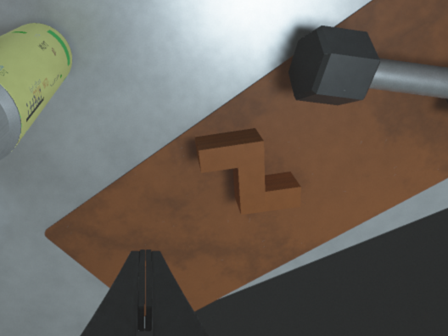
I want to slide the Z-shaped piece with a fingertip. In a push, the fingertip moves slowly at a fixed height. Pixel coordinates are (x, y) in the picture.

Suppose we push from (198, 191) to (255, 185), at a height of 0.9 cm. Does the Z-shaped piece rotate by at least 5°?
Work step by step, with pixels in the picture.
In the picture, it goes mostly right.
The center of mass is at (248, 172).
The push's line passes below the center of mass.
Pushing right, below the center of mass, turns it counterclockwise.
Answer: Yes
